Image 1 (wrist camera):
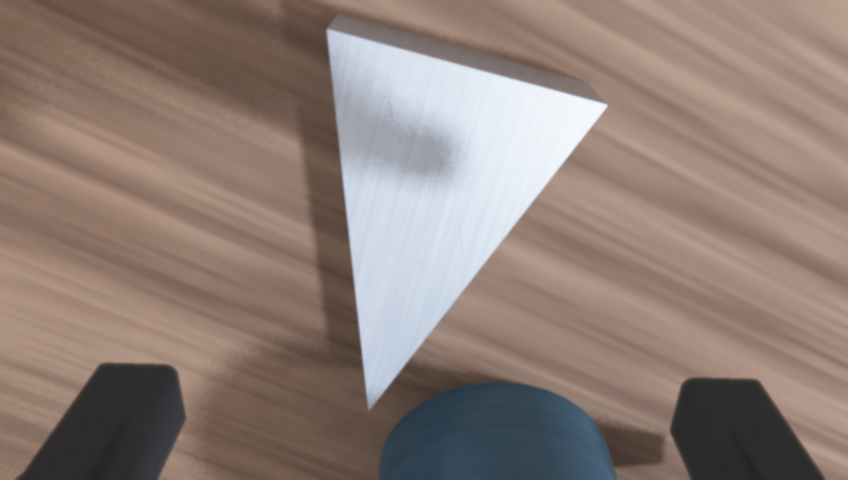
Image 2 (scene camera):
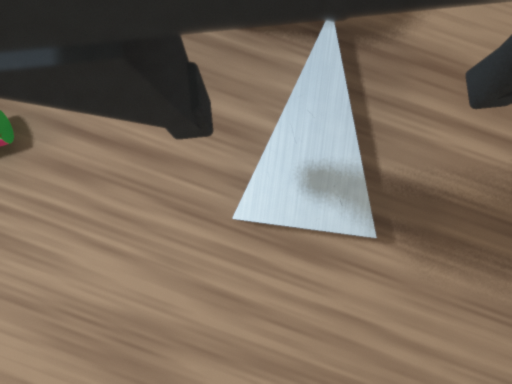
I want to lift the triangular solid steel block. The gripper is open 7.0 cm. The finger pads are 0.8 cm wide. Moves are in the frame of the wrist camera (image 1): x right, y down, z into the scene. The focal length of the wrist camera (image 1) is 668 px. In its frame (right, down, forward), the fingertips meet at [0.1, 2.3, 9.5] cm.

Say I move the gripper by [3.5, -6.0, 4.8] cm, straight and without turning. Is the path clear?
No.
